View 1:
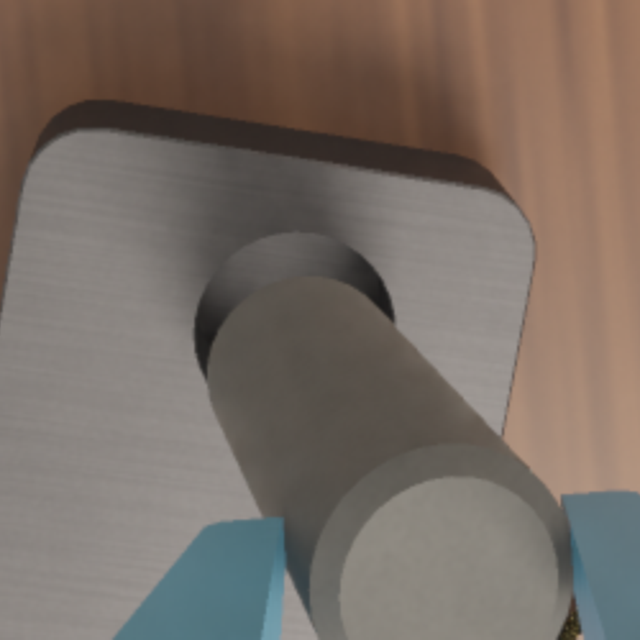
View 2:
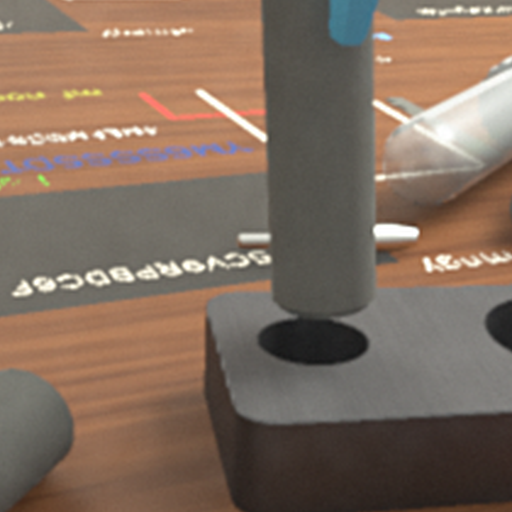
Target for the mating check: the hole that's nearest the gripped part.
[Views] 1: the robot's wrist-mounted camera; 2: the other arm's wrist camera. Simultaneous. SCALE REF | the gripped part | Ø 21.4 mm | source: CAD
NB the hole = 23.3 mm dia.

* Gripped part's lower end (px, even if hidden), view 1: (300, 367)
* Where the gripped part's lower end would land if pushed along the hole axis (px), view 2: (322, 339)
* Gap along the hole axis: 8 mm

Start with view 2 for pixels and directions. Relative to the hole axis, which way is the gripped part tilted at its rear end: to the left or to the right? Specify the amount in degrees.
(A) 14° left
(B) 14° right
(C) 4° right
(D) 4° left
D

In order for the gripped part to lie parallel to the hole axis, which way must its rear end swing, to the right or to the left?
Right
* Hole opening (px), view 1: (295, 331)
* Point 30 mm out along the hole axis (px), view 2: (321, 203)
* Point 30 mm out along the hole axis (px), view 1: (312, 412)
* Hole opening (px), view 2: (313, 340)
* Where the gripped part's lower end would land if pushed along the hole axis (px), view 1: (296, 348)

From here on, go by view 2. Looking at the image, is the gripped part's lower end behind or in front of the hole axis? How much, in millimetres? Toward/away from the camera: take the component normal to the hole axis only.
1 mm behind

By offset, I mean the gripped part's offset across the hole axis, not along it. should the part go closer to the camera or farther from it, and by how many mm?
closer to the camera, 1 mm
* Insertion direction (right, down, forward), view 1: [-0.14, -0.08, 0.99]
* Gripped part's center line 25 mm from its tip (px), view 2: (321, 185)
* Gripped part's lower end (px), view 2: (324, 304)
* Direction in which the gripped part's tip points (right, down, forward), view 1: [-0.24, -0.04, 0.97]

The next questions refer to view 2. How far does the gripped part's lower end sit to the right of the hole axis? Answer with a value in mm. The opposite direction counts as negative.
2

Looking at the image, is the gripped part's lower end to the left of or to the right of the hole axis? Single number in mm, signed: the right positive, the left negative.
2

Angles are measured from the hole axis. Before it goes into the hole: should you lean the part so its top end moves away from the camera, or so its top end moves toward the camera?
toward

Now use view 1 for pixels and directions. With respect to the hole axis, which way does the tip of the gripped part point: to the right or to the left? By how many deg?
6° left
